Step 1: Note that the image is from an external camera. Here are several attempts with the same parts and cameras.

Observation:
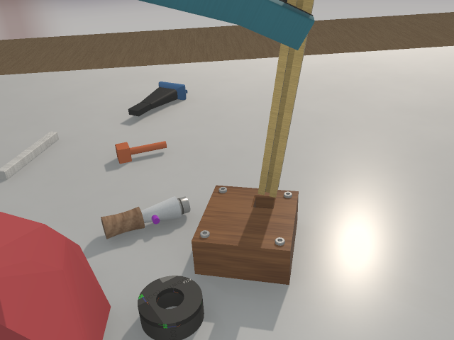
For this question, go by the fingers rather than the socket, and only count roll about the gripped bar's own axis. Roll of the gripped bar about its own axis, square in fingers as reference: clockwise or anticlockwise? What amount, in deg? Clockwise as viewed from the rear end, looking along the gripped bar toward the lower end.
11 degrees clockwise
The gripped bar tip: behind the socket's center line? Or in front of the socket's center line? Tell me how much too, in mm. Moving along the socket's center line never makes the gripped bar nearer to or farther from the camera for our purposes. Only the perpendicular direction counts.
3 mm behind
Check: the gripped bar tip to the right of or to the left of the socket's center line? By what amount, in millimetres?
3 mm right
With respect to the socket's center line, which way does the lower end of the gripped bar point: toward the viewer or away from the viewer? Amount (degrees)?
10 degrees away
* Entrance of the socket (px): (263, 201)
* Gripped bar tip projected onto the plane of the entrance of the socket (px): (268, 199)

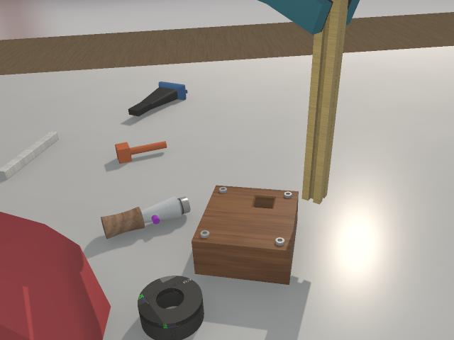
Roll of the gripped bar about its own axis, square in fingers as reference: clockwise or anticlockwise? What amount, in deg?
17 degrees anticlockwise
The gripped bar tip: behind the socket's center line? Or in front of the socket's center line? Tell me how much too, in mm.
4 mm in front
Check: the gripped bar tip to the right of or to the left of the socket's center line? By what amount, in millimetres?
27 mm right
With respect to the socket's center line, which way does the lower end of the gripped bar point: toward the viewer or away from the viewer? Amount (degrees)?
2 degrees away
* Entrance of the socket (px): (263, 201)
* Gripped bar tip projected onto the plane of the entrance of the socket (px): (313, 207)

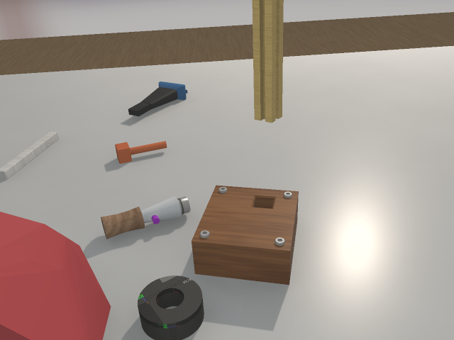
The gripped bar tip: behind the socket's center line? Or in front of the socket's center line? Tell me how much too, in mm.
0 mm
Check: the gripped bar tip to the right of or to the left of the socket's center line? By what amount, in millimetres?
2 mm right
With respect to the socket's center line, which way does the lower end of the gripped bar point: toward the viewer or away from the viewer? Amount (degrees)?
3 degrees toward
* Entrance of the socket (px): (263, 201)
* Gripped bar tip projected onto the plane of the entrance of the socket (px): (268, 202)

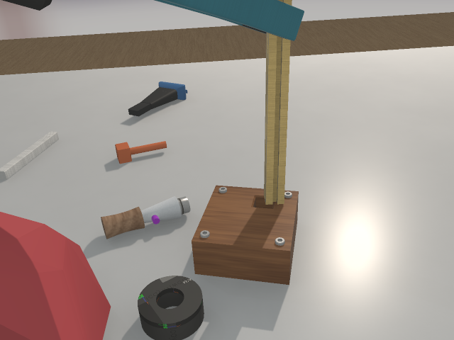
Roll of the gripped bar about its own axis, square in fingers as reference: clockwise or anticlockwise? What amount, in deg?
24 degrees clockwise
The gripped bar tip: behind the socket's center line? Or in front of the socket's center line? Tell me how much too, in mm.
1 mm behind
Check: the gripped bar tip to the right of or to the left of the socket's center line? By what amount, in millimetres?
6 mm right
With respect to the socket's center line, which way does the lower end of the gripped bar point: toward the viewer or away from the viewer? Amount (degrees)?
4 degrees toward
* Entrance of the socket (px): (263, 201)
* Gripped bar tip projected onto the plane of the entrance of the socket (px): (273, 200)

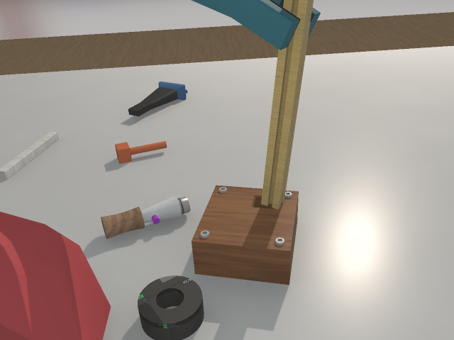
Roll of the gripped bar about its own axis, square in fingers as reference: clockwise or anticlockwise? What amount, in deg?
12 degrees anticlockwise
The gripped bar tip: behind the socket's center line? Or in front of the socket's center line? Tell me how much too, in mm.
1 mm in front
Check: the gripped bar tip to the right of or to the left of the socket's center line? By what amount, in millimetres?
5 mm right
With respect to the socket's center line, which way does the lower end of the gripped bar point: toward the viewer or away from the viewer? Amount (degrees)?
3 degrees away
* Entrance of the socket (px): (263, 201)
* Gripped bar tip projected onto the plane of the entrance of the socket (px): (272, 203)

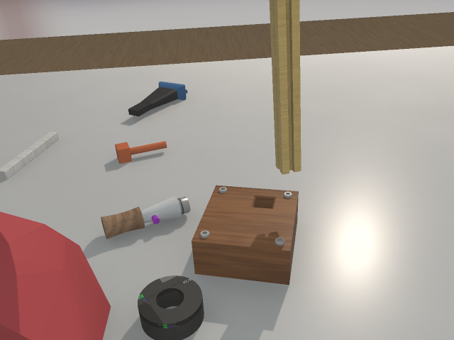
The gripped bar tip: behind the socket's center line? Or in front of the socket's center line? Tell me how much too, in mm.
3 mm in front
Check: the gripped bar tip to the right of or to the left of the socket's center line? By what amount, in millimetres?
13 mm right
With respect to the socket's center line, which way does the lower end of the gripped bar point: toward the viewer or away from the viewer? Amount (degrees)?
1 degree toward
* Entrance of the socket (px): (263, 201)
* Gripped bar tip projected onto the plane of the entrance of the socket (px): (287, 205)

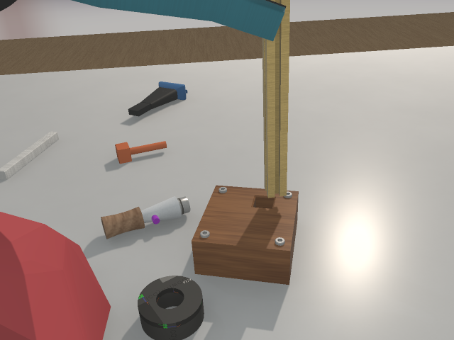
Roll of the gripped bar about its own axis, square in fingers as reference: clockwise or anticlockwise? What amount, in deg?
20 degrees anticlockwise
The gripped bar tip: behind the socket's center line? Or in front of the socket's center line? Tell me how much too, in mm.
1 mm in front
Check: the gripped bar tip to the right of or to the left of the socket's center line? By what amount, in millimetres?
6 mm right
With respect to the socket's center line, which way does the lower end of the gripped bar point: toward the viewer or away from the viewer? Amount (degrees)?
3 degrees away
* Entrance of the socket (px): (263, 201)
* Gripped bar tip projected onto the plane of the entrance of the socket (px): (275, 202)

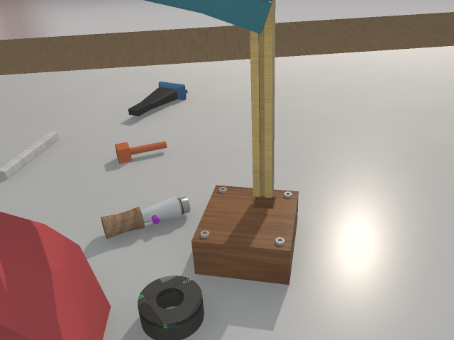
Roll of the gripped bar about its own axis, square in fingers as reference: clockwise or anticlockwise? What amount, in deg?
0 degrees
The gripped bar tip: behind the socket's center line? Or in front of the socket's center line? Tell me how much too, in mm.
0 mm
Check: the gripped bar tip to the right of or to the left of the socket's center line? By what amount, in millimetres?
0 mm
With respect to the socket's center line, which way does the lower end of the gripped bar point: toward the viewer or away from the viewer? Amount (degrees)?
0 degrees
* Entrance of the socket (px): (263, 201)
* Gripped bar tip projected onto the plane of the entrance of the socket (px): (263, 201)
